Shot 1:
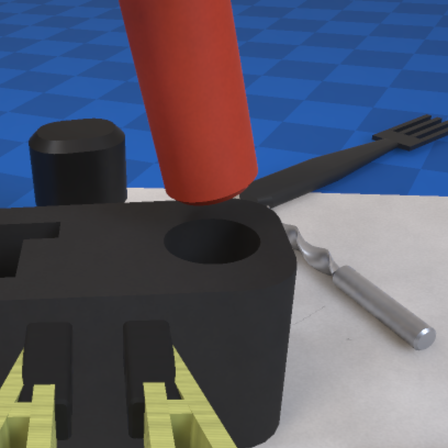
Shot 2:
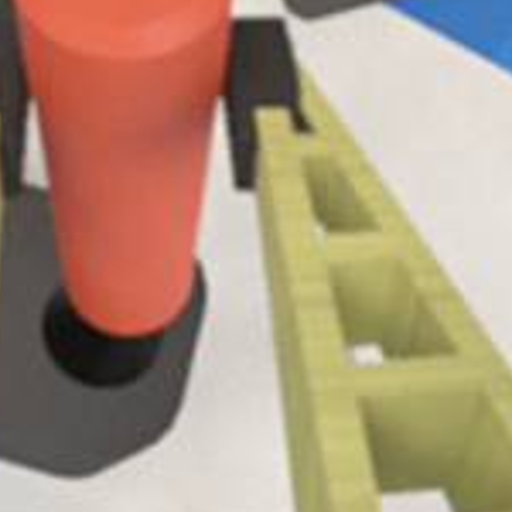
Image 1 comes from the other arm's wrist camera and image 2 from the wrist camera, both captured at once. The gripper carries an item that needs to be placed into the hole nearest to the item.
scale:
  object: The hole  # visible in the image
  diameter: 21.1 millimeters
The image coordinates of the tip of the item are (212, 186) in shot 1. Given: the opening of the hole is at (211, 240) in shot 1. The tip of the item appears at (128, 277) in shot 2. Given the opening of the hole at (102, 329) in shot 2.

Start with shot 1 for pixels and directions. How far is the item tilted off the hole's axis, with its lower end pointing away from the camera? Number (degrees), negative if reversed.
3
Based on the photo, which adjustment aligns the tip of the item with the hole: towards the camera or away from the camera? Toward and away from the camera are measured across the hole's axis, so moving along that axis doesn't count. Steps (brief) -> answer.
Shot 1: lower end at (212, 186), hole at (211, 240)
Shot 2: lower end at (128, 277), hole at (102, 329)
Let g be the gap along the axis, d the offset away from shot 1's camera, and s the offset to the right in shot 1
s ≈ -0.2 mm
In shot 1 it looks 11.7 mm out along the axis: 0.88 g + 0.47 d = 11.7
In shot 2 it looks 9.3 mm out along the axis: 0.29 g + 0.92 d + 0.27 s = 9.3
Solving: g = 9.5 mm, d = 7.2 mm
So: Towards
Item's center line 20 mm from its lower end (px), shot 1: (194, 100)
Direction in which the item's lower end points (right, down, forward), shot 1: [0.27, 0.78, 0.56]
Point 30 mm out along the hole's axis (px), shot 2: (141, 282)
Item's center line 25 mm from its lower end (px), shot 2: (128, 223)
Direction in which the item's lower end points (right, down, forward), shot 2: [0.01, 0.51, 0.86]
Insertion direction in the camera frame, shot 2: [-0.20, 0.47, 0.86]
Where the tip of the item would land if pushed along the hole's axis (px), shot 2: (117, 291)
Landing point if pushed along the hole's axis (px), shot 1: (211, 225)
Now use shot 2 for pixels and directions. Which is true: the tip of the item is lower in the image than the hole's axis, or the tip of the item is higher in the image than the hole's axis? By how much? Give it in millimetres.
6.7 mm higher
